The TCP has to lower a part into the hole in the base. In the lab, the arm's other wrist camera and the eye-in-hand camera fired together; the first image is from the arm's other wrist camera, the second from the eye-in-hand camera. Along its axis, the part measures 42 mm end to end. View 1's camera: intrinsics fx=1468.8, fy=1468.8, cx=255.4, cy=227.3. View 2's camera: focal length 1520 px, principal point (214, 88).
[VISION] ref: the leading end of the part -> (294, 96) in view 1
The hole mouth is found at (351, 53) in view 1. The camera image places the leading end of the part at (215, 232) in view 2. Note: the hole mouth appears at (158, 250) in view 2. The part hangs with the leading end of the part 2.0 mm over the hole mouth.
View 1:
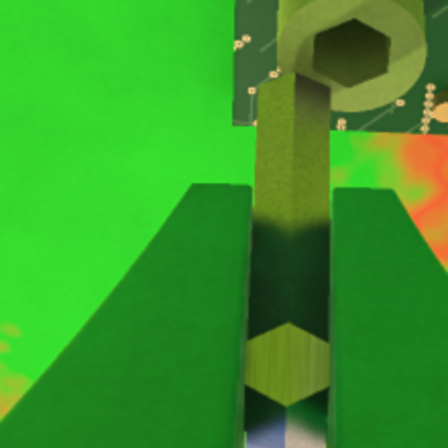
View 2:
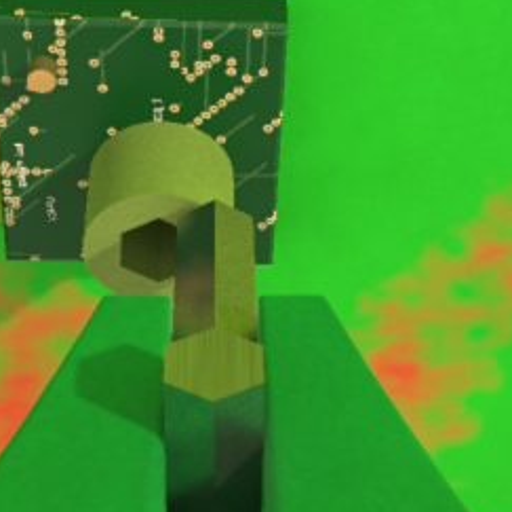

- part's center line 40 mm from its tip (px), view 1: (286, 414)
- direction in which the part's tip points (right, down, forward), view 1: [0.03, -0.80, 0.60]
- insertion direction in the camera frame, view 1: [0.04, -0.69, 0.72]
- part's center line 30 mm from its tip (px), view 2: (214, 428)
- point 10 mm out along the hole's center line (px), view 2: (155, 319)
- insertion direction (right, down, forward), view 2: [0.00, -0.62, 0.79]
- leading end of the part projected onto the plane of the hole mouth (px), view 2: (215, 219)
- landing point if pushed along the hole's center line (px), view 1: (294, 85)
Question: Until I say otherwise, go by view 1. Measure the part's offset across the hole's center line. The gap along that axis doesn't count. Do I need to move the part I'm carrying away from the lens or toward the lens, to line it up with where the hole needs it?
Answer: I need to move it toward the lens.
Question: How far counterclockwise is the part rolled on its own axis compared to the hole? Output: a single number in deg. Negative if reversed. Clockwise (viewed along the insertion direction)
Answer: 1
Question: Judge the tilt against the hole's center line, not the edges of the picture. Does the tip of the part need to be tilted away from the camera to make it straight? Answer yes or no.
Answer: yes
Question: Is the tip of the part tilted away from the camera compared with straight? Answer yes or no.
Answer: no
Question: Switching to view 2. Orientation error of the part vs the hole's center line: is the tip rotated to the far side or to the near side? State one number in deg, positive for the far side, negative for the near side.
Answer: 9
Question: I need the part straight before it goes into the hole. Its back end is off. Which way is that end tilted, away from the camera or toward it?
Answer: Toward the camera.
